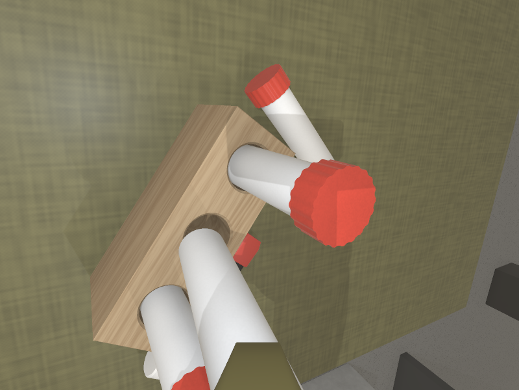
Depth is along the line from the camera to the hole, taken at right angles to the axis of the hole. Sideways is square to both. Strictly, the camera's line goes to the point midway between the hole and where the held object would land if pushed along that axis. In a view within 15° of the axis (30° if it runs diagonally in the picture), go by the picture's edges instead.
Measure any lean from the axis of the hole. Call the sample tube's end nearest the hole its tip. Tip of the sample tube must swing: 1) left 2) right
1
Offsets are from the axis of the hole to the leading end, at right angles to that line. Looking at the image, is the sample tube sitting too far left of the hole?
Yes
